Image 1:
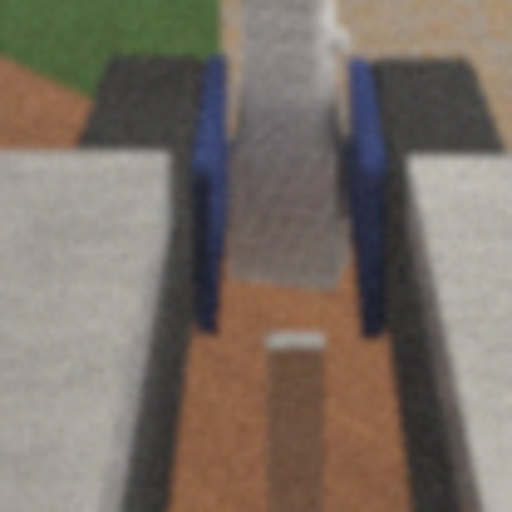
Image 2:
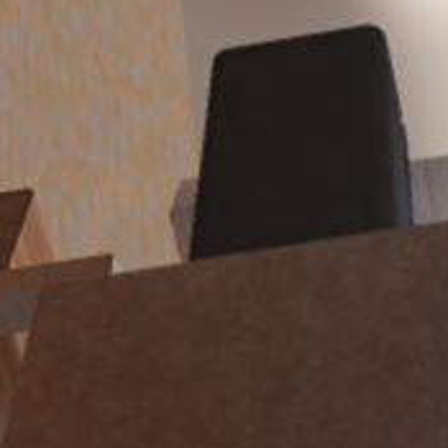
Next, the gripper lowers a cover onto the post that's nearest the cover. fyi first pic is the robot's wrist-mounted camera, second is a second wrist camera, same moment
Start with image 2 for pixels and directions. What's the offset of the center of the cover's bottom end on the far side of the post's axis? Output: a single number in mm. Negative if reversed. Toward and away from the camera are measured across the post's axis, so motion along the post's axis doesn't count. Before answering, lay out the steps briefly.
Image 2: leading end at [187, 247], post at [122, 284]
Image 1: leading end at [289, 271], post at [294, 339]
Let g be the gap along the axis, d the offset away from image 2's camera, and s the offset downward in image 2
s ≈ -2.5 mm
In image 2 it looks 6.9 mm out along the axis: 0.97 g + 0.26 d = 6.9
In image 1 it looks -0.6 mm across the axis (right is positive): 0.62 d + 0.78 s = -0.6
Solving: g = 6.5 mm, d = 2.2 mm
Final answer: 2.2
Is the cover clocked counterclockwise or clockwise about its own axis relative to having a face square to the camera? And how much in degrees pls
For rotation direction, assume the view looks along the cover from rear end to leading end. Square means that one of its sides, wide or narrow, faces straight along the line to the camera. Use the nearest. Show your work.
Across its leading end, its midline runs from [173, 194] to [199, 300]
Square to the camera, that would run from [178, 189] to [195, 306]
So it's rolled about 23° counterclockwise
Final answer: counterclockwise, 23°
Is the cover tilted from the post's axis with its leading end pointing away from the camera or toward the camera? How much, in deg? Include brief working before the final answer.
If it were straight, the cover would be seen about 77° from end-on
It's seen about 77° from end-on
Its rear end leans 77 - 77 = 0°
Final answer: 0°
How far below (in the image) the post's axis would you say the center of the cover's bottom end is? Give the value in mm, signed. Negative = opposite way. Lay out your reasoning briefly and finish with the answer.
Leading end at [187, 247], post at [122, 284]
Gap along the axis ≈ 6.5 mm
Pushed straight on, it lands at [124, 257]
Its miss has a component of 25.5 px up in the image
Scale that way ≈ 10.01 px/mm
Offset = 25.5 / 10.01 = 2.5 mm
Final answer: -2.5
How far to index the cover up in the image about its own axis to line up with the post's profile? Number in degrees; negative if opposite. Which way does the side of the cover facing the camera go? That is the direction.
-24
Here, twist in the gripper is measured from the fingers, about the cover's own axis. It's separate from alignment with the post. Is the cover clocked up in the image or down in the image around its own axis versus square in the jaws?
up
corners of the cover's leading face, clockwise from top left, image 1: [248, 249], [350, 262], [332, 294], [226, 279]
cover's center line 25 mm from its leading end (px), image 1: [287, 54]
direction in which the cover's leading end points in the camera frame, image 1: [0.03, 0.98, 0.20]
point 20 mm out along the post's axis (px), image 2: [319, 252]
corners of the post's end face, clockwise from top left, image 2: [114, 252], [132, 292], [130, 315], [111, 275]
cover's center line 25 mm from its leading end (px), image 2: [431, 208]
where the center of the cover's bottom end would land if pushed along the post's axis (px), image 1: [289, 325]
